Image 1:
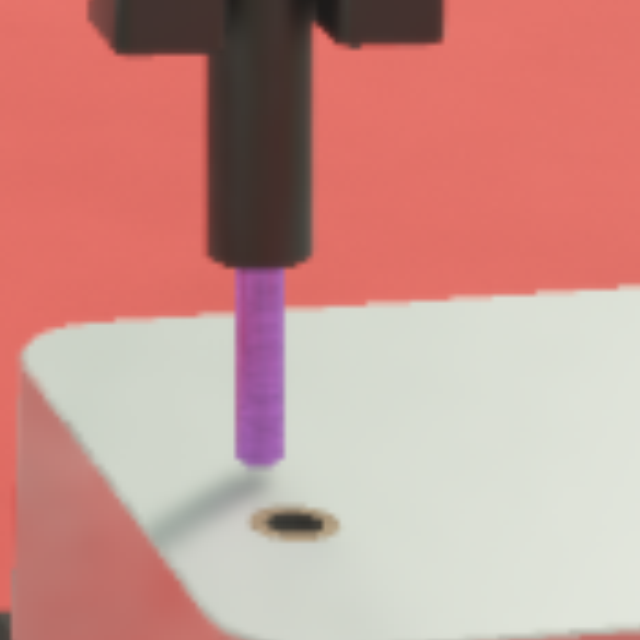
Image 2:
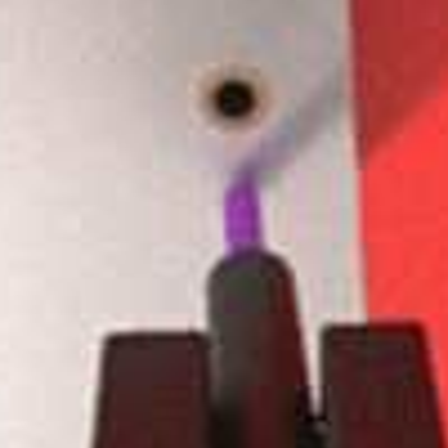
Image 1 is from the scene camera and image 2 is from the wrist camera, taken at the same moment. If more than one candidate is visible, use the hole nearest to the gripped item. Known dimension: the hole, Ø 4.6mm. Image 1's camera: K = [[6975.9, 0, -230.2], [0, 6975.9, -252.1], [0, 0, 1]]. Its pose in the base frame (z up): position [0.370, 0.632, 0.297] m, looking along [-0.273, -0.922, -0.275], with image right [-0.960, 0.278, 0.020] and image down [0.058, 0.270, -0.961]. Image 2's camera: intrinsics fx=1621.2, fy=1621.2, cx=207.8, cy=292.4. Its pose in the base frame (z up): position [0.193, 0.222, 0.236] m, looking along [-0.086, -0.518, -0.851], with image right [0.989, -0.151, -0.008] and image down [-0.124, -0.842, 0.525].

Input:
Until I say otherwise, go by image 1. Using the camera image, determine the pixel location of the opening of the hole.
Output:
(294, 524)
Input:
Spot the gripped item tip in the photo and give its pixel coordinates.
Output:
(259, 461)
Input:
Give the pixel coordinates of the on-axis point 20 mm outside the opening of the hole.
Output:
(304, 285)
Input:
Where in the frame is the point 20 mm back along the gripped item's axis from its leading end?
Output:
(259, 227)
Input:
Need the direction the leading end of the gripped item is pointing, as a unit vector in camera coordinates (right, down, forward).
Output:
[0.02, 0.96, 0.29]
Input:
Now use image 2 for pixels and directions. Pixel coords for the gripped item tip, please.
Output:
(240, 197)
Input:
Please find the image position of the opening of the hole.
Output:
(234, 99)
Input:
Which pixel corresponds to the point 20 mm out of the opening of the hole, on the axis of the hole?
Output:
(235, 193)
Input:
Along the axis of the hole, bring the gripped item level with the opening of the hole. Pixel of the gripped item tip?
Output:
(240, 192)
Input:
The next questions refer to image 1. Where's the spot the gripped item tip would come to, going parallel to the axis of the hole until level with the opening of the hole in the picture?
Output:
(259, 474)
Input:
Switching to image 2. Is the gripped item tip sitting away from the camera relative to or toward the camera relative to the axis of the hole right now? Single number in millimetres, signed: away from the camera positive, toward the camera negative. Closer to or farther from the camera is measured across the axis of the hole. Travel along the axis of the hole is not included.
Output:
11
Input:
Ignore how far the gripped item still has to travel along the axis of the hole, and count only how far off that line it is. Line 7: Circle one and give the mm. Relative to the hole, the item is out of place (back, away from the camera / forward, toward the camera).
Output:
Back, away from the camera, 11 mm
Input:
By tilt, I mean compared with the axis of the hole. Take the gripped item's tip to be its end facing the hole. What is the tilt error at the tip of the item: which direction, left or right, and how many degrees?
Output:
Left, 2°
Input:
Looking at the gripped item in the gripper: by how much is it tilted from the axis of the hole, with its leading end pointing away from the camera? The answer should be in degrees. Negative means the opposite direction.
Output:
0
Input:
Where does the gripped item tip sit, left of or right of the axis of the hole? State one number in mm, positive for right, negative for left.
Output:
0
